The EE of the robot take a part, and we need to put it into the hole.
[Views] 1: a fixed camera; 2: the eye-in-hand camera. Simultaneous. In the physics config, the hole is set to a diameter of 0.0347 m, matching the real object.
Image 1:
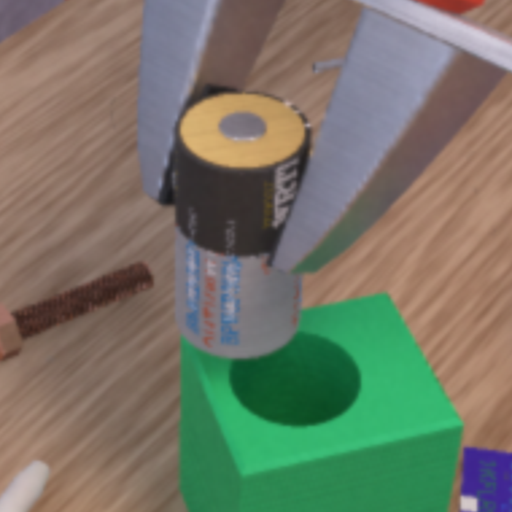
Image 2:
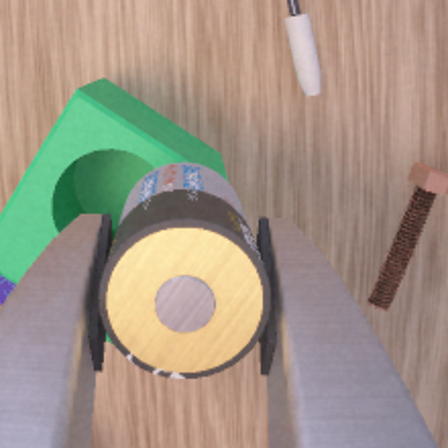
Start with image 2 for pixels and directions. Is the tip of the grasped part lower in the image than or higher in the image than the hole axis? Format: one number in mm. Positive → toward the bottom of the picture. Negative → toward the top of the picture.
1.4
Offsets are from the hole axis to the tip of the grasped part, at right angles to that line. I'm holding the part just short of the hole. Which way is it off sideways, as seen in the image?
Right.
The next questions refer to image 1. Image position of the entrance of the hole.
(295, 377)
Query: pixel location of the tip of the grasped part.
(237, 315)
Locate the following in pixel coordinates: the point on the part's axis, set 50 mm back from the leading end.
(241, 165)
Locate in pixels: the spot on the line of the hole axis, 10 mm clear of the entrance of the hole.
(297, 350)
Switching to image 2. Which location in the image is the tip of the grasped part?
(182, 221)
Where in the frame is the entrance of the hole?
(111, 208)
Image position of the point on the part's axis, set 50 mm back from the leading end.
(184, 283)
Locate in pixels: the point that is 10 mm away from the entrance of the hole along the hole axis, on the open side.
(107, 217)
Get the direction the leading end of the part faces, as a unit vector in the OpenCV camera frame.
[-0.01, -0.25, 0.97]
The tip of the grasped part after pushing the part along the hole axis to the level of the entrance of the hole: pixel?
(183, 213)
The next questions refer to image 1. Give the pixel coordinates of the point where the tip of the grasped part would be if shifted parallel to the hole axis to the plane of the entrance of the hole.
(236, 338)
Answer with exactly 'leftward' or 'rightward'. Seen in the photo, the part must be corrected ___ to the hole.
rightward
